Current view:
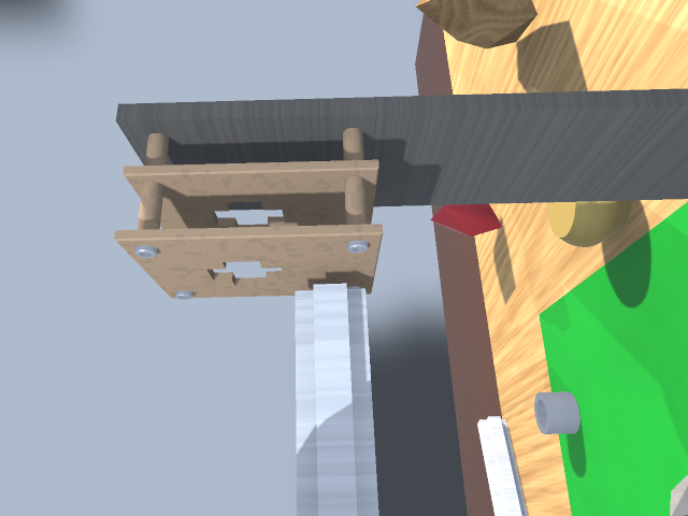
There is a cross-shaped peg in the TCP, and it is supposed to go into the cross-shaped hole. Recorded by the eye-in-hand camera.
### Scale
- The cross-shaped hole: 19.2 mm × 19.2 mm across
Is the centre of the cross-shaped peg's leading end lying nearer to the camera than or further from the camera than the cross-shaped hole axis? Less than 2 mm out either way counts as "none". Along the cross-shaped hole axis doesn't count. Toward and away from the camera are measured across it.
further
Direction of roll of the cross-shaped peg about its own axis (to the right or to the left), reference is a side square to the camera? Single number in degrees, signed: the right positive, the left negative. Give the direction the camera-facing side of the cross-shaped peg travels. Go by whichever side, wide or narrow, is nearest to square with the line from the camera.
0
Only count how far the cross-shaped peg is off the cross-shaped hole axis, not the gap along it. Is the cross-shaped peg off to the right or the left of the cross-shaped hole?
It's off to the right.
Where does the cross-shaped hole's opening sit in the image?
(246, 274)
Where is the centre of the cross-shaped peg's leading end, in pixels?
(330, 294)
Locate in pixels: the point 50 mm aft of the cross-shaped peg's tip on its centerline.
(337, 499)
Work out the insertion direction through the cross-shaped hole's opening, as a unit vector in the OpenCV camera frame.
[-0.02, -0.93, 0.37]
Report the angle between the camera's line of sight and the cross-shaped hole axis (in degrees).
71 degrees
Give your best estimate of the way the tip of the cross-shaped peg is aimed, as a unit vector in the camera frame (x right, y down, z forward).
[-0.03, -0.93, 0.37]
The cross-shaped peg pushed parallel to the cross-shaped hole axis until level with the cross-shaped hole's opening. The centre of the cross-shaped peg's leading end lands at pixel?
(330, 278)
